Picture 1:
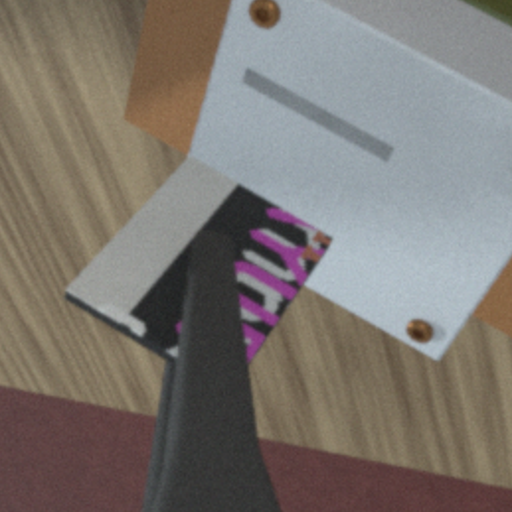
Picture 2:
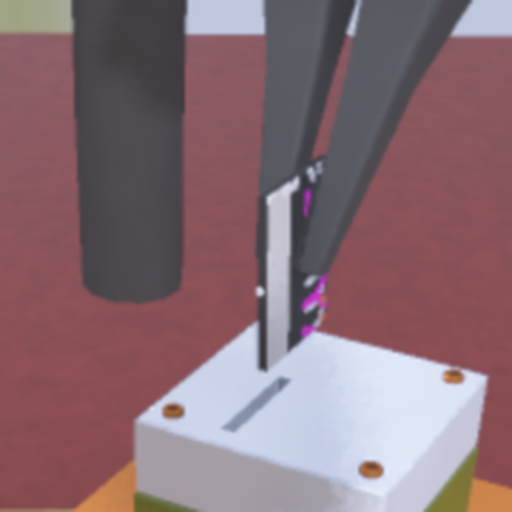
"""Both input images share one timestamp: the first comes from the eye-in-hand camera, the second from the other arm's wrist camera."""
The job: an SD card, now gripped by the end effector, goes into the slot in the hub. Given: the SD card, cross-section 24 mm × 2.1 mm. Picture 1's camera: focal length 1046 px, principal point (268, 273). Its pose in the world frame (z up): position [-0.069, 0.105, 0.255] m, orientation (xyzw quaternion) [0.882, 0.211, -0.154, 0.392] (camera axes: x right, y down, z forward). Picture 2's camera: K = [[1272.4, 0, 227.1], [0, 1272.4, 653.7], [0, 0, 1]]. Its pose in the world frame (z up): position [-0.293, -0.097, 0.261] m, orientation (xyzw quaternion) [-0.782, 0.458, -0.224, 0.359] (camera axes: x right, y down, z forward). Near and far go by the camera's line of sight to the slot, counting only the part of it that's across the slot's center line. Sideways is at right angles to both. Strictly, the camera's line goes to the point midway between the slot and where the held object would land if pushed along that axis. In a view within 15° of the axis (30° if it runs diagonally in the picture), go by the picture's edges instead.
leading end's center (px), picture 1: (259, 200)
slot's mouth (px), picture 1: (317, 114)
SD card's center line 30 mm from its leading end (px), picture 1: (153, 333)
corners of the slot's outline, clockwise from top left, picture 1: (246, 67), (394, 148), (387, 162), (241, 82)
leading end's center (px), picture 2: (291, 345)
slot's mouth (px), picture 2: (257, 403)
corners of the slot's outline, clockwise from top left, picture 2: (220, 428), (279, 376), (292, 379), (234, 433)
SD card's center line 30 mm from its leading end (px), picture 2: (295, 186)
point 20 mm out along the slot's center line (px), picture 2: (261, 309)
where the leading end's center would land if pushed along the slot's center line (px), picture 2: (287, 413)
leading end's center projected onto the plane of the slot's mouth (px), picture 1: (301, 146)
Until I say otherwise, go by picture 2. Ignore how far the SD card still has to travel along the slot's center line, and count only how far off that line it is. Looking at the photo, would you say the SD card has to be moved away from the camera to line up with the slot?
Yes
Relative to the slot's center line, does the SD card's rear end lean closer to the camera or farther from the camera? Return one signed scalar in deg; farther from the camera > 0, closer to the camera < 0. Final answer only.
0
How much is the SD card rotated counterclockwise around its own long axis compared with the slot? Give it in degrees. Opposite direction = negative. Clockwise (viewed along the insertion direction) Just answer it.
-1
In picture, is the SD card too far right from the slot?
Yes
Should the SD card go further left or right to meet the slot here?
left
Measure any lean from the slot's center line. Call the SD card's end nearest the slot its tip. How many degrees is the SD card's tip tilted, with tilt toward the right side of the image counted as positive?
2°
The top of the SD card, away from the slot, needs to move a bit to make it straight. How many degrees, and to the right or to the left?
2° to the right
